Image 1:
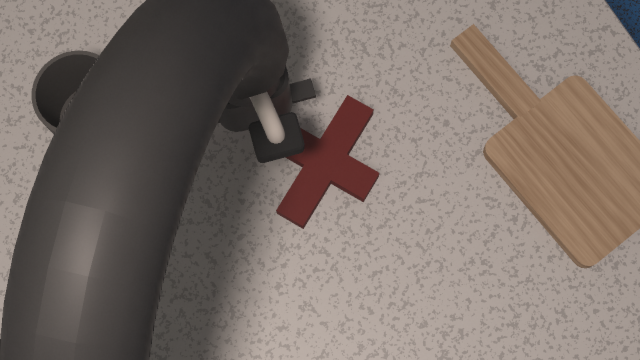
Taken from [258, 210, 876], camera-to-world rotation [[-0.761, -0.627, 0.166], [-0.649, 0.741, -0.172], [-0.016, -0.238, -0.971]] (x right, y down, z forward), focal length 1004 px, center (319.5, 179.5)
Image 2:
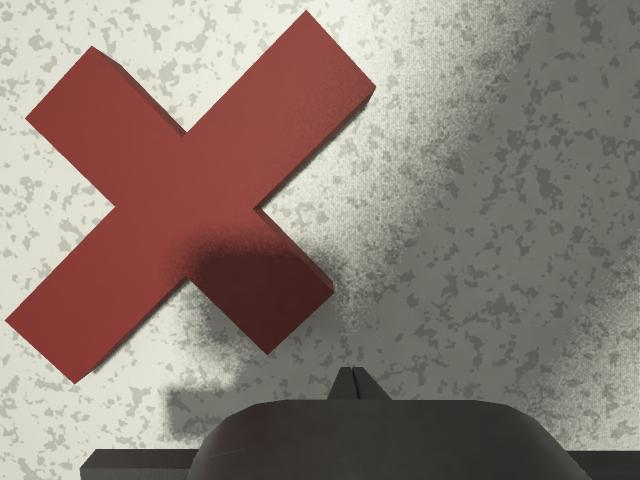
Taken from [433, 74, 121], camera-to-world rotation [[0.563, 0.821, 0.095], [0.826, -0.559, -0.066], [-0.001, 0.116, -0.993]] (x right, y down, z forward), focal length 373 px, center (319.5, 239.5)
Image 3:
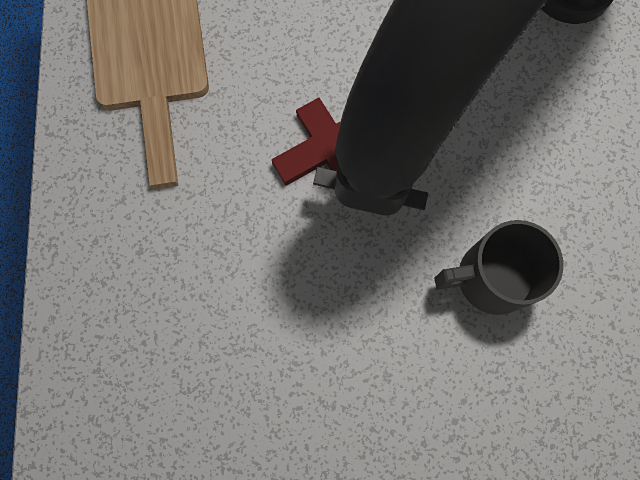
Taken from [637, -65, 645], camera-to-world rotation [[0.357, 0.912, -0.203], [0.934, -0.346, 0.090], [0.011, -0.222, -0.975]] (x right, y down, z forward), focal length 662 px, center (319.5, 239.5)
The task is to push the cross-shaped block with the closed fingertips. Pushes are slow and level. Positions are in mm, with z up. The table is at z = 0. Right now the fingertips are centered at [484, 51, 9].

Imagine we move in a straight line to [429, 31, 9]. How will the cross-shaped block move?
It slides, and turns clockwise by about 20° (seen from above).

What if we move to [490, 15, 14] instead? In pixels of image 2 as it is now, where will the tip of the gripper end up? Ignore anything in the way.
[266, 461]

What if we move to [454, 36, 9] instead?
[257, 324]
